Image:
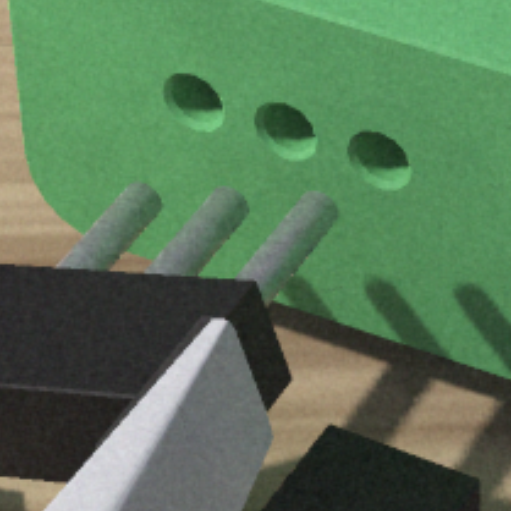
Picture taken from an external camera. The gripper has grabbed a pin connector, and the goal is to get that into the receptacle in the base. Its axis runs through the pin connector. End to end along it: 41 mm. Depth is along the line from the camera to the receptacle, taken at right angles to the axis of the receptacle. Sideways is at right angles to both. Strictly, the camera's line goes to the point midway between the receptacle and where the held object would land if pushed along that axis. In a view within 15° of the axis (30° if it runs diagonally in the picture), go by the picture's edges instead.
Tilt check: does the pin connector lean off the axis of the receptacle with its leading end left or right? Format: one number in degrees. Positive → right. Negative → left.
0

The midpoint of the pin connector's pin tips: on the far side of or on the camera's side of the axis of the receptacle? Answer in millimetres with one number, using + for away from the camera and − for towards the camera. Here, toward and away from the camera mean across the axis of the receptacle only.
4.3

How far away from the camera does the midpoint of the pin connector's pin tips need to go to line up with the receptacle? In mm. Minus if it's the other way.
-4.3

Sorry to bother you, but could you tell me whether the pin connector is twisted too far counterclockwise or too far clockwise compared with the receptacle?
Counterclockwise

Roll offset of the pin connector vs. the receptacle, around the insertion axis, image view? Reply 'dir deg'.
ccw 17

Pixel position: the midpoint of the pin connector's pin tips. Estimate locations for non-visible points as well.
[230, 203]

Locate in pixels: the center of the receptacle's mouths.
[285, 131]

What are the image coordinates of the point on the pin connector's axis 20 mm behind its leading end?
[138, 312]

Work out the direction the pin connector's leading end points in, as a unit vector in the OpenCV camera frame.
[0.39, -0.53, 0.75]

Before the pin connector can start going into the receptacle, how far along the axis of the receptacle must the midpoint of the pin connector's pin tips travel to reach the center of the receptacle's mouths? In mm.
9.7 mm

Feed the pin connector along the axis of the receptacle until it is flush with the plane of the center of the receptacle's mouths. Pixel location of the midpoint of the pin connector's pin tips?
[273, 153]
